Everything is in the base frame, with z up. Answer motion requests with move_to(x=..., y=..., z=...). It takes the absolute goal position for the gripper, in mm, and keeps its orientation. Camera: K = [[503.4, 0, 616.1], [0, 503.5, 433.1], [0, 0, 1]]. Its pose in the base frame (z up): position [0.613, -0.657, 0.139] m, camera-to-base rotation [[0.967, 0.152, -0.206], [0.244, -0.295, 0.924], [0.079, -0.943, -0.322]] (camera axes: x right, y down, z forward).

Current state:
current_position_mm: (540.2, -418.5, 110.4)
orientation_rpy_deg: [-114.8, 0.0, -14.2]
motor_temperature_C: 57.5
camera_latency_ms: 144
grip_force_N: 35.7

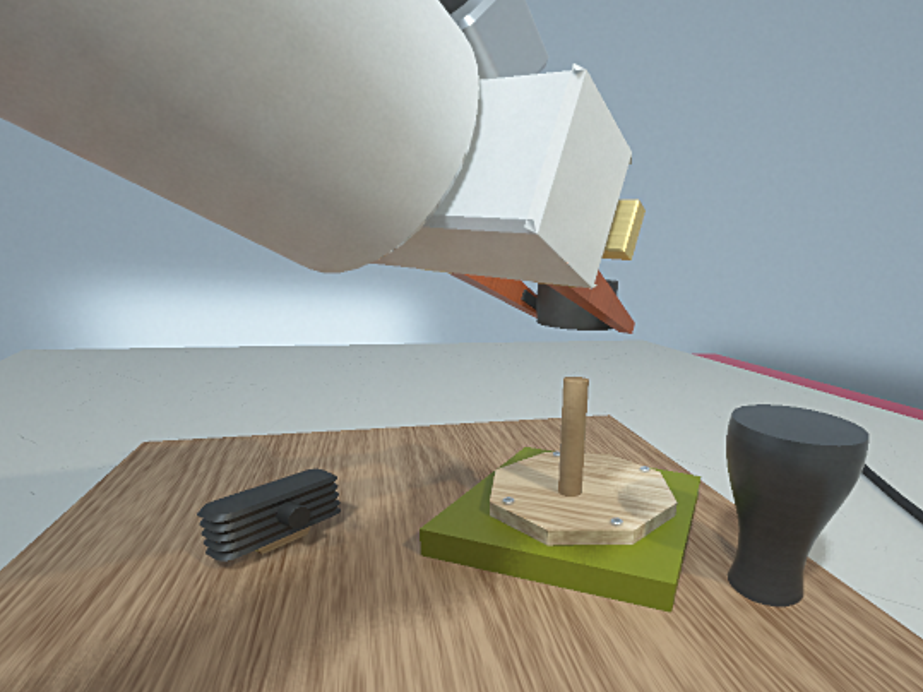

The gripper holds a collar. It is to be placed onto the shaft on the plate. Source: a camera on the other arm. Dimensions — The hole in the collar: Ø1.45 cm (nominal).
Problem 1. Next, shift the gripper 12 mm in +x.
move_to(x=552.2, y=-418.5, z=110.4)
